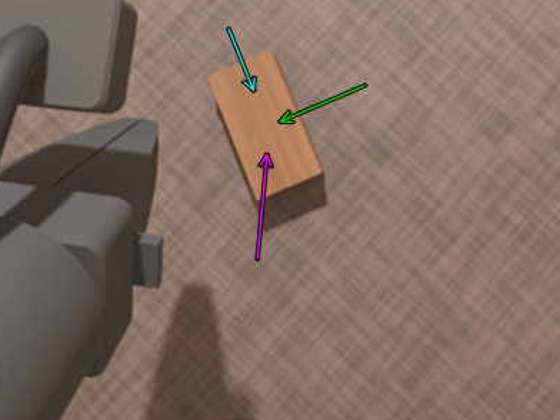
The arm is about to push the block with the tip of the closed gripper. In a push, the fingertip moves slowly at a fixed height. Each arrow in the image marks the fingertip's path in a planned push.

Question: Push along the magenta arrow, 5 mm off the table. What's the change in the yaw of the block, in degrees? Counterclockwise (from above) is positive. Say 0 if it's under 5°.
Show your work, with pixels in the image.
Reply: The push goes from (257, 259) to (266, 154).
In the image, it goes mostly up.
The center of mass is at (267, 124).
The push's line passes through the center of mass.
Pushing up, through the center of mass, slides it with almost no turn.
Answer: 0
